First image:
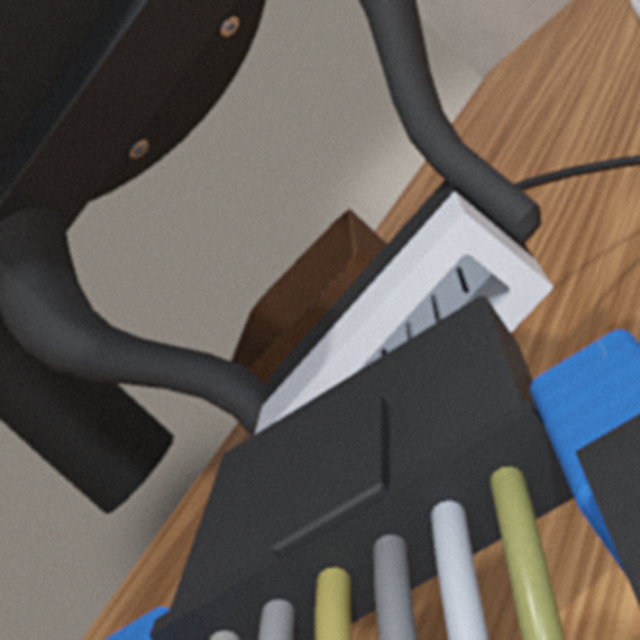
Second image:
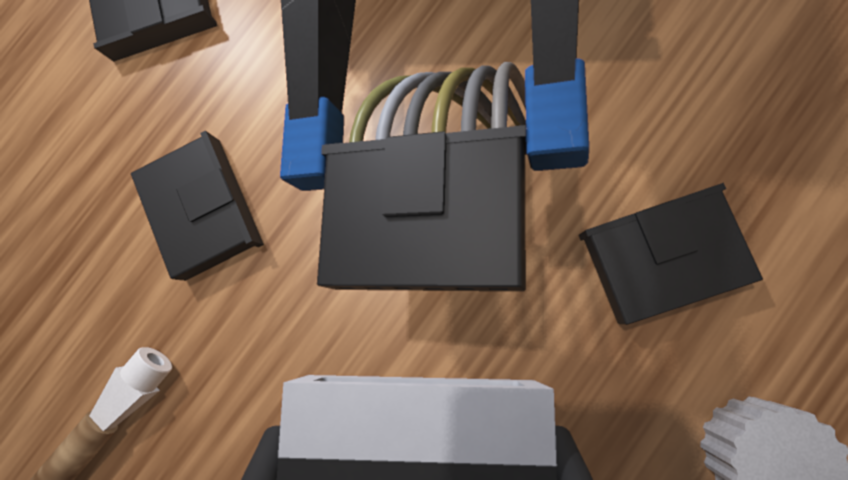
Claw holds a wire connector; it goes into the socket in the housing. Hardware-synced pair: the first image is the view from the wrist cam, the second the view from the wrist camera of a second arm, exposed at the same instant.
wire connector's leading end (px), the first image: (367, 401)
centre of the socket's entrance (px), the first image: (399, 369)
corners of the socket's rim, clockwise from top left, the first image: (466, 251), (513, 290), (335, 480), (289, 445)
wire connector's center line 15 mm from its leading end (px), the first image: (365, 473)
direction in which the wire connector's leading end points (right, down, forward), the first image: [0.02, -0.22, 0.98]
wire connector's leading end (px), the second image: (418, 288)
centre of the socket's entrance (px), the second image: (418, 381)
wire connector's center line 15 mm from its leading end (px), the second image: (421, 211)
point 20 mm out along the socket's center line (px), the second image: (420, 278)
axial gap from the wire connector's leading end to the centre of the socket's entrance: 17 mm
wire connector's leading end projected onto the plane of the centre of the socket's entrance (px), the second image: (416, 384)
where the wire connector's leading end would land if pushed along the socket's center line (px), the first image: (367, 343)
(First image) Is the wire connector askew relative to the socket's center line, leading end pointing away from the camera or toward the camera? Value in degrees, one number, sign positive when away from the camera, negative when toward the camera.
-1
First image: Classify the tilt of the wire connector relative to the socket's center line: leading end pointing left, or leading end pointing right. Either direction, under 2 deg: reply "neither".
neither
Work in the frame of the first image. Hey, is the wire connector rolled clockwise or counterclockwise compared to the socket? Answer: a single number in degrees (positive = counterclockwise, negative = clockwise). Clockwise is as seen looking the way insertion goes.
-16
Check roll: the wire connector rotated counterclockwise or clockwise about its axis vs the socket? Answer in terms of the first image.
clockwise
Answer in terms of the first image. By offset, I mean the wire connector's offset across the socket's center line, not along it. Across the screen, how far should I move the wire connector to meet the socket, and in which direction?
4 mm to the right
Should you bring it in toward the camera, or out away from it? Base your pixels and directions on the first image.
Out away from it
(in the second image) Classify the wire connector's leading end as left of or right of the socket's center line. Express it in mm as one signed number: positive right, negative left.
0
